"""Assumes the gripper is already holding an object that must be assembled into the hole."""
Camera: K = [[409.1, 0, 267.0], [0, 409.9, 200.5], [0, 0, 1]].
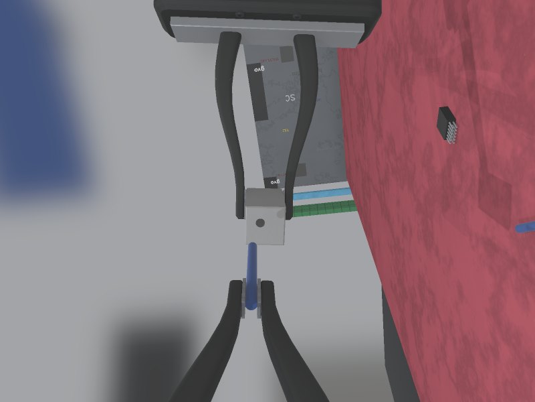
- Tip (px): [252, 246]
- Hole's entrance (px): [260, 222]
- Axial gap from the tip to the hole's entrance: 23.0 mm
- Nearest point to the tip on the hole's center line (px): [260, 238]
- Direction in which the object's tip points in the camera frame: [-0.03, -0.25, 0.97]

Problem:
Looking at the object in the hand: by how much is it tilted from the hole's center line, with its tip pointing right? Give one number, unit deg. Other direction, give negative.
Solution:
0

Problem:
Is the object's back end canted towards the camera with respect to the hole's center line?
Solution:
Yes

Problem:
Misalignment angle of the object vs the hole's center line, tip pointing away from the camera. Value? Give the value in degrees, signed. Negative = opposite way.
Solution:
+2
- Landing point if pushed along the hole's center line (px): [252, 229]

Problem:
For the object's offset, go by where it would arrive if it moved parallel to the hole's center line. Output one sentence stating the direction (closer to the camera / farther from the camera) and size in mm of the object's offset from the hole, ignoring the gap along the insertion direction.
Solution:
The object is 3.9 mm farther from the camera.

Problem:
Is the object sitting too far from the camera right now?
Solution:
Yes
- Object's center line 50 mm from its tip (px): [251, 294]
